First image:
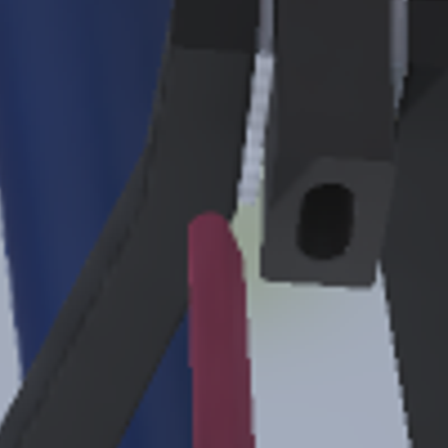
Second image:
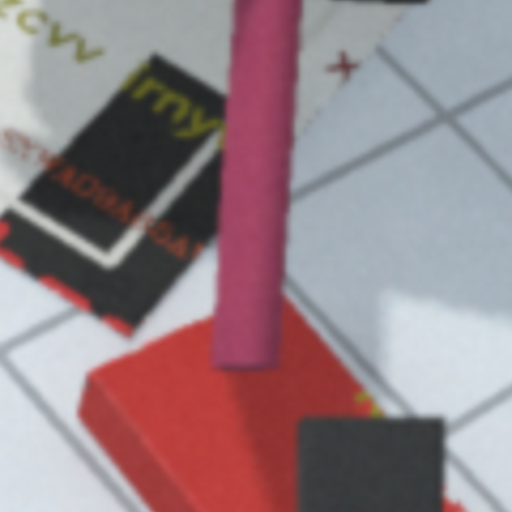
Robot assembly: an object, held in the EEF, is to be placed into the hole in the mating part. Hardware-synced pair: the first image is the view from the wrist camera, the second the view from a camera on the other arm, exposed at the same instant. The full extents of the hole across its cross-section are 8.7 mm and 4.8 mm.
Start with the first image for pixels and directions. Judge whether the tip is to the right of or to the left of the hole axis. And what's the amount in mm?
Left, 9.7 mm

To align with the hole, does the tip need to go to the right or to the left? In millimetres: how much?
Right, 9.7 mm

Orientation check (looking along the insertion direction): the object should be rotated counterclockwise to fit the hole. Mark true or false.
False

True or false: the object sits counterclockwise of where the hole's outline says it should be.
True.

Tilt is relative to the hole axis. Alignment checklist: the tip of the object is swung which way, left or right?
left

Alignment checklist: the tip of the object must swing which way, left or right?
right
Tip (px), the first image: (216,246)
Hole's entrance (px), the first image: (326,223)
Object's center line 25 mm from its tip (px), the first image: (224,442)
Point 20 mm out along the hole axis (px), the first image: (326,374)
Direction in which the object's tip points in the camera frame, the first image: [0.04, -0.72, 0.69]
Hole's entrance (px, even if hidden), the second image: (367,420)
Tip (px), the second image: (244,367)
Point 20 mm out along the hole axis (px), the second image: (369,160)
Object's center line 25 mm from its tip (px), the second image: (265,41)
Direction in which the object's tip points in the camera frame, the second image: [-0.06, 0.99, 0.09]
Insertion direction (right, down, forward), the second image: [0.00, 0.99, 0.10]
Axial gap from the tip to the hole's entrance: 4.1 mm
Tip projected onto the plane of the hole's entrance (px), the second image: (244,420)
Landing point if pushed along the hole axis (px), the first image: (217,217)
